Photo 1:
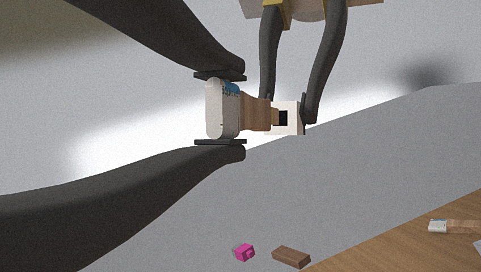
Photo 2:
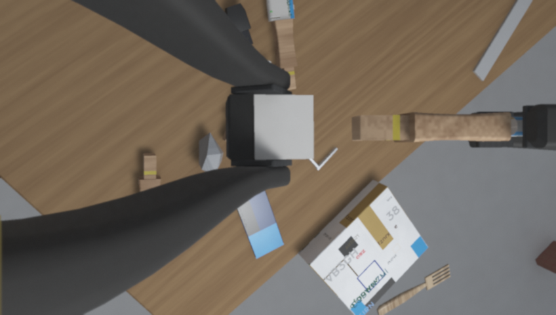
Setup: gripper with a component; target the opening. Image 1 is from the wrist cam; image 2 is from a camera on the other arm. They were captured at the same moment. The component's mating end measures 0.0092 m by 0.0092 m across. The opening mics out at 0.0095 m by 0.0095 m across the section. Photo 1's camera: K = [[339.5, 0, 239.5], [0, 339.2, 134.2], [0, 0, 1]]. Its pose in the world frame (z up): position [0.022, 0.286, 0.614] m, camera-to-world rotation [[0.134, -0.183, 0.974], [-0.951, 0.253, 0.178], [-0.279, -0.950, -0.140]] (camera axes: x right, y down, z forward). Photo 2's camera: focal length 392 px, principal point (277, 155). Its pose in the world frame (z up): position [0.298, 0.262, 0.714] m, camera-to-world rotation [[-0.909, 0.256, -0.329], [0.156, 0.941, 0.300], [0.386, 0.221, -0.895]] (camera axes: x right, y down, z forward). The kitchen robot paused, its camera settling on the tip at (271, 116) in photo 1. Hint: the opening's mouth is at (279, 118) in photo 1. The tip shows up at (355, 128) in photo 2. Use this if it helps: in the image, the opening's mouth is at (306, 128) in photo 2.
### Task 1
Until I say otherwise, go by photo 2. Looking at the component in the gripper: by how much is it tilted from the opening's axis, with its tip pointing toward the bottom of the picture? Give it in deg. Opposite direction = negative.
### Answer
0

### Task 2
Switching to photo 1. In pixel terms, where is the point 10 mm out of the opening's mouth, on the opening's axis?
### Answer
(275, 117)

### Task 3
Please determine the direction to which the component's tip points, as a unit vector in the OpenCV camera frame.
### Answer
[0.37, -0.01, 0.93]

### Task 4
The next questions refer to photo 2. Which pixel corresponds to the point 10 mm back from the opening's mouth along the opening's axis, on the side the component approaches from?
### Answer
(332, 128)

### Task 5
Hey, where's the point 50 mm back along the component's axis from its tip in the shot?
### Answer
(475, 127)

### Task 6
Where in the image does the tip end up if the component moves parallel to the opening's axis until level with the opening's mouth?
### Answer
(306, 128)

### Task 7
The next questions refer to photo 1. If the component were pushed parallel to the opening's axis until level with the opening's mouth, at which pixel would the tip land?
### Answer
(279, 118)

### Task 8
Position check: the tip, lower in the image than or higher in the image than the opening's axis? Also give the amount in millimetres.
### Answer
0 mm
